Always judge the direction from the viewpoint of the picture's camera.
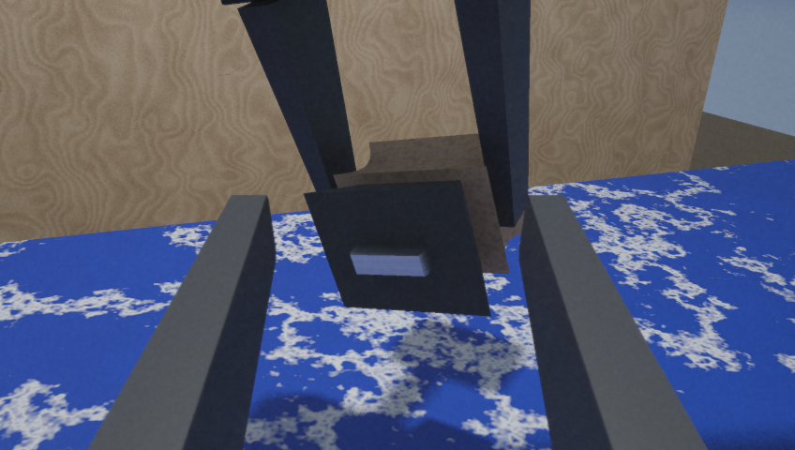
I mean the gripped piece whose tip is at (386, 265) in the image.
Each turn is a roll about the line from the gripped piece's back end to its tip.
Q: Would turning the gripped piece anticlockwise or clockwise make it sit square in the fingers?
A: Clockwise
